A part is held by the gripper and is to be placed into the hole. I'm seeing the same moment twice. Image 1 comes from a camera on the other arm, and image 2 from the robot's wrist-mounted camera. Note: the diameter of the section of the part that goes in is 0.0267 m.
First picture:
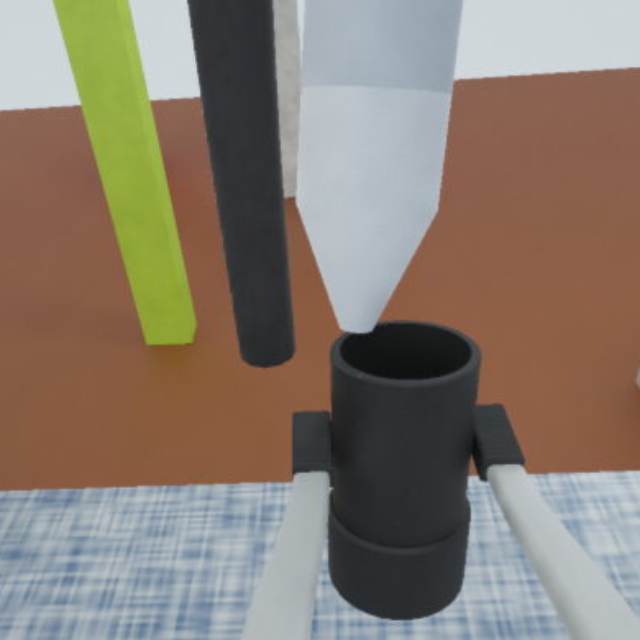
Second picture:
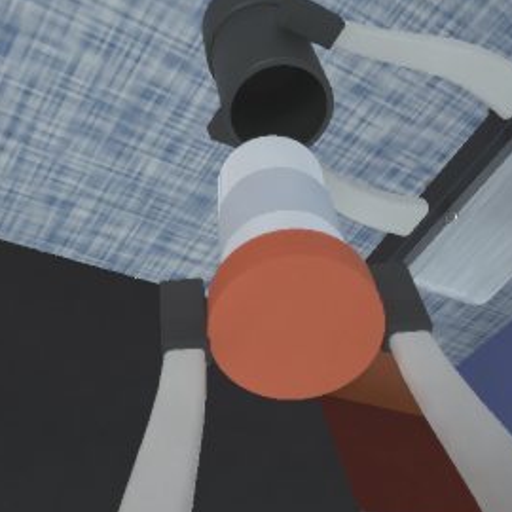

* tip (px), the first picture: (356, 328)
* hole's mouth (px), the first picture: (404, 349)
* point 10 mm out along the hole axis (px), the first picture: (406, 304)
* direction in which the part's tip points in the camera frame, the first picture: [-0.05, 0.93, 0.37]
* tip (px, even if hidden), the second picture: (263, 150)
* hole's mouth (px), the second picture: (278, 111)
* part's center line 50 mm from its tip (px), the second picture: (278, 233)
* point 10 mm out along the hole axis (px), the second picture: (284, 128)
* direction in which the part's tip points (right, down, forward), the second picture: [0.03, -0.53, 0.85]
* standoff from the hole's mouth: 0.0054 m
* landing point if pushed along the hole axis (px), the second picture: (261, 141)
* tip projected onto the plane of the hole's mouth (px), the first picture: (356, 352)

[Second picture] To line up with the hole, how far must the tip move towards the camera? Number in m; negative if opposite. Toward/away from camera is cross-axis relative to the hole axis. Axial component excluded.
0.0074

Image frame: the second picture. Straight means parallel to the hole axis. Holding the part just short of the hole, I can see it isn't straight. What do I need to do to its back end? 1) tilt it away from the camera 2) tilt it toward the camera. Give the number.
1

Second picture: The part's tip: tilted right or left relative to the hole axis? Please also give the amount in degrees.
right, 2 degrees

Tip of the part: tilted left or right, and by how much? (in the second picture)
Right by 2°

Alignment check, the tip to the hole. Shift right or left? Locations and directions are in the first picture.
right
